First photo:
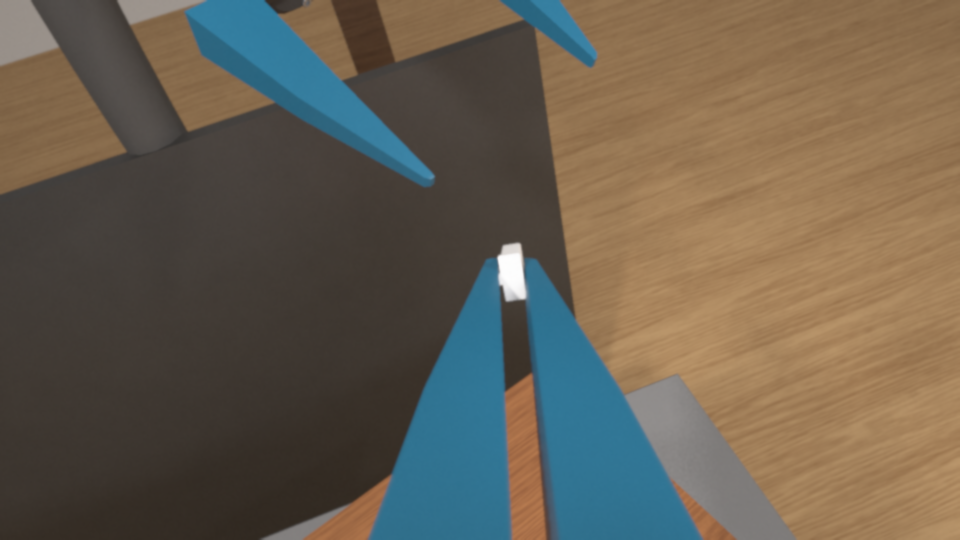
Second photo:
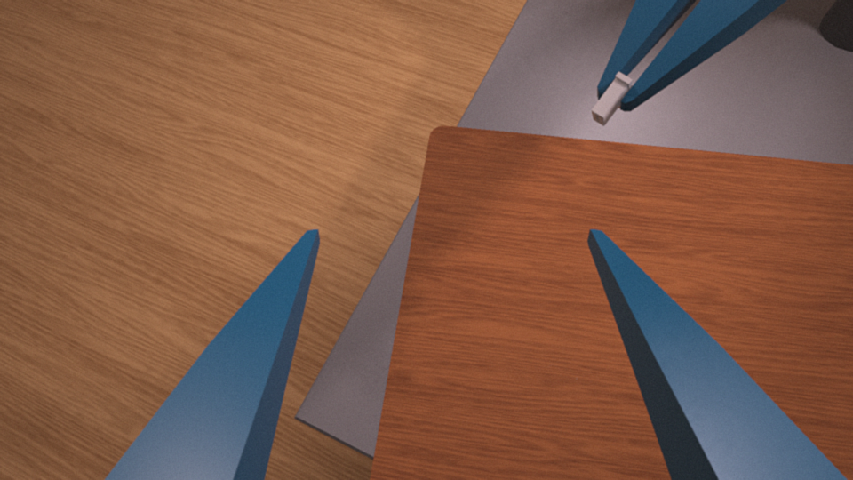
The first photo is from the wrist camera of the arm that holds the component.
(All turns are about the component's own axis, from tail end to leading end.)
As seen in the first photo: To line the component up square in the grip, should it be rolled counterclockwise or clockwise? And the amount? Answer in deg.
10° clockwise

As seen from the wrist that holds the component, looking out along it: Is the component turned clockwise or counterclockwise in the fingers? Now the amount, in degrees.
10° counterclockwise
